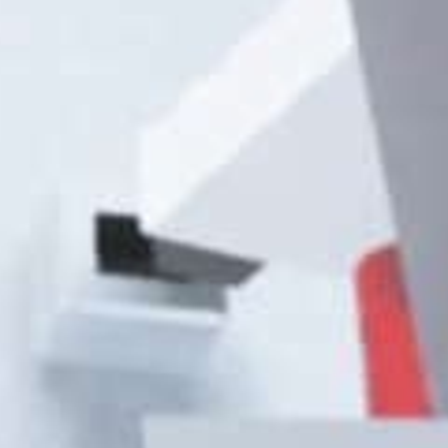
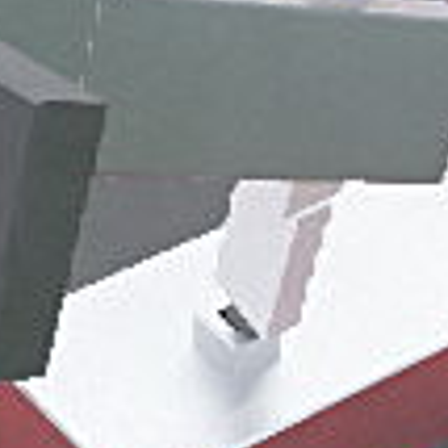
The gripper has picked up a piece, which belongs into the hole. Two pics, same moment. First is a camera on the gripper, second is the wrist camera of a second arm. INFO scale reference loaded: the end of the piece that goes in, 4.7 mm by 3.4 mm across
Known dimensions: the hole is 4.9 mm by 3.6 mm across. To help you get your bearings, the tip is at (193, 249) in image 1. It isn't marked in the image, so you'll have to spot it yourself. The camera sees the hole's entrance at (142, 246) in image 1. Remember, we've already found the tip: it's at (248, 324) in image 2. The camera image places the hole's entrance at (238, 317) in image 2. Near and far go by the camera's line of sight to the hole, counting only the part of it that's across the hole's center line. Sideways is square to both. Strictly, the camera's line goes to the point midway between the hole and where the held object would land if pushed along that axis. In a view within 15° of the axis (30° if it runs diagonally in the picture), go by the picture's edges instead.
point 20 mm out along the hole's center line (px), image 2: (244, 184)
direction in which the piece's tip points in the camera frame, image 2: [-0.15, 0.65, 0.74]

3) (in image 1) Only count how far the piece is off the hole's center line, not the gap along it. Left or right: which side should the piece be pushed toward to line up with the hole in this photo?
left

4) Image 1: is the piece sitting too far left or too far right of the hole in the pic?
too far right
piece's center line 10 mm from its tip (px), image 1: (297, 159)
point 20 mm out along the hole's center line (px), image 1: (250, 29)
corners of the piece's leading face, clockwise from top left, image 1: (150, 208), (233, 229), (237, 290), (152, 270)
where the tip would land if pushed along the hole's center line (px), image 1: (190, 256)
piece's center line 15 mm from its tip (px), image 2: (270, 245)
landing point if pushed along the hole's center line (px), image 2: (248, 329)

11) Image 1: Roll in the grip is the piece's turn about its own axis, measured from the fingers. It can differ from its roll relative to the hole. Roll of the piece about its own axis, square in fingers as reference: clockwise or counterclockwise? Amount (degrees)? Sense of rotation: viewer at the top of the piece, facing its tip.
0°
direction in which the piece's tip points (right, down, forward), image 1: [-0.40, 0.55, 0.74]
